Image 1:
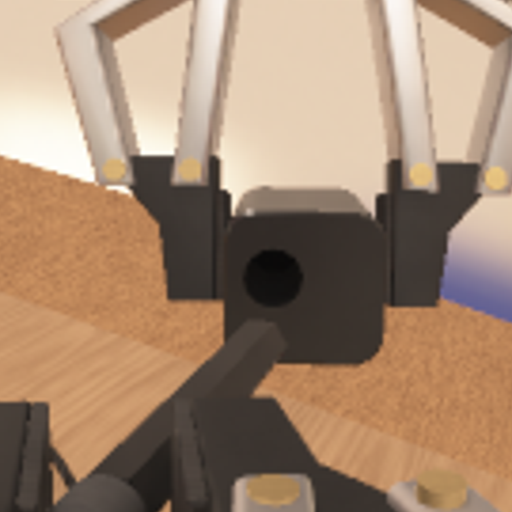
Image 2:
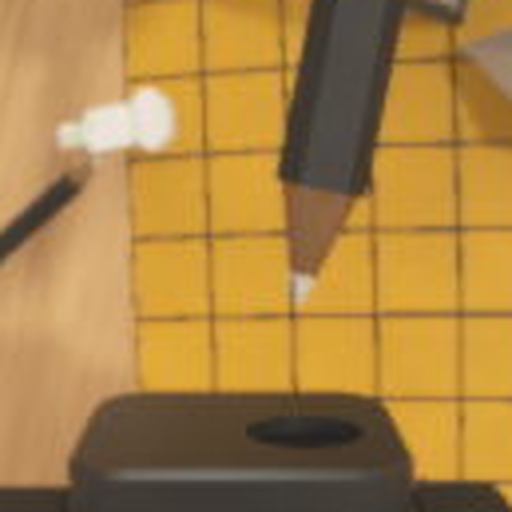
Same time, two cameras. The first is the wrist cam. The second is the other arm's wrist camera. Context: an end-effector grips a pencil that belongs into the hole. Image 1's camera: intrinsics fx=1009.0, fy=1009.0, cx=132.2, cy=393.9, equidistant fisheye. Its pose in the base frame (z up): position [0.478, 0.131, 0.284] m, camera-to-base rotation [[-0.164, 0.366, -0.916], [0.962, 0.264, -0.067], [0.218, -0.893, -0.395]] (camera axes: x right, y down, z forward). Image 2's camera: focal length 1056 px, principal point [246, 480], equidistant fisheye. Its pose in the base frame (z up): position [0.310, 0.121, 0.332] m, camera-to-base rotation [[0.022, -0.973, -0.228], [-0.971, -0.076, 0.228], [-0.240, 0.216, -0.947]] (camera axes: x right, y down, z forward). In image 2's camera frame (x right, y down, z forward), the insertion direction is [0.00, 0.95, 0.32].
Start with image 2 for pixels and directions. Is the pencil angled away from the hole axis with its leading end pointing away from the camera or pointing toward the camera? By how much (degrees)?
toward, 1 deg
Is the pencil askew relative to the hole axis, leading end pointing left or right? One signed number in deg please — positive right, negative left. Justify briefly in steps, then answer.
Leading end at [297, 302]
20 mm back along its center line: [337, 106]
If it were straight, that would be at [298, 101]
The difference has a component of 38.8 px right
At about 10.3 px/mm, that's 38.8 / 10.3 = 3.8 mm
Its tail end leans asin(3.8 / 20) = 11° that way, so its leading end points left
Answer: -11
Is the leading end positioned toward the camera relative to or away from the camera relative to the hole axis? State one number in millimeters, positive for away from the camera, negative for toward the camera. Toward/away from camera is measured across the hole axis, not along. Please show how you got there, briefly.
Leading end at [297, 302], hole at [304, 431]
Gap along the axis ≈ 11.3 mm
Pushed straight in, it lands at [296, 411]
Its miss has a component of 19.1 px away from the camera
Scale that way ≈ 2.65 px/mm
Offset = 19.1 / 2.65 = 7.2 mm
Answer: +7.2
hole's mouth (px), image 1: [273, 278]
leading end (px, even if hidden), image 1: [274, 328]
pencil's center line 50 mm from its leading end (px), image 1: [201, 410]
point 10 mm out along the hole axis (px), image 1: [272, 288]
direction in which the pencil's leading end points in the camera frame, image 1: [0.33, -0.28, 0.90]
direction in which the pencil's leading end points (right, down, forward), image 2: [-0.19, 0.94, 0.30]
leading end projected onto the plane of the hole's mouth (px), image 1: [274, 316]
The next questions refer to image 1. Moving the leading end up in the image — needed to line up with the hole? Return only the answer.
yes
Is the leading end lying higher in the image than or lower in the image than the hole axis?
lower
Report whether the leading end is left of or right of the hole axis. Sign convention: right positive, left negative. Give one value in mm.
+0.5
